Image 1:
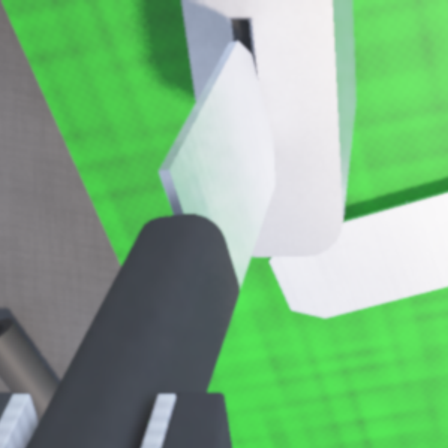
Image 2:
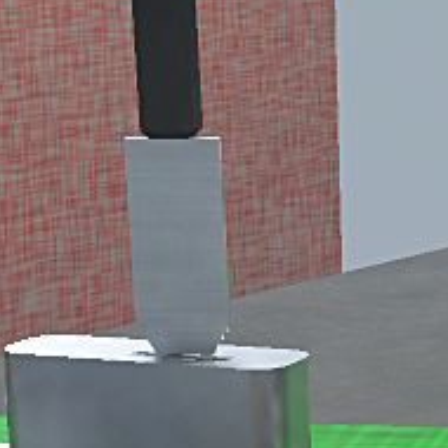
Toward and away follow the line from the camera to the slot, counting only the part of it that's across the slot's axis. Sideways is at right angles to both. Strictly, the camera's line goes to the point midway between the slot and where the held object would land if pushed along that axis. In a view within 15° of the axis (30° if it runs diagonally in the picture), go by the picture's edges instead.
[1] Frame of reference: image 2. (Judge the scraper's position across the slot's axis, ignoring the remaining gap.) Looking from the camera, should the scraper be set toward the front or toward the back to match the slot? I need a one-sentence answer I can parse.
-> It should be set toward the front.

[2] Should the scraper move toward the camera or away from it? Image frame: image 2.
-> toward

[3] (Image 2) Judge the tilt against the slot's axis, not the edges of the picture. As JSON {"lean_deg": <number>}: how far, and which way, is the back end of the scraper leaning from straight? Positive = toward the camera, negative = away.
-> {"lean_deg": 2}

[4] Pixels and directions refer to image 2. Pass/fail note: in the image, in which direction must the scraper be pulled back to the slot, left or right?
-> Left

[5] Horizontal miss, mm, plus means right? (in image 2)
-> 1.0 mm
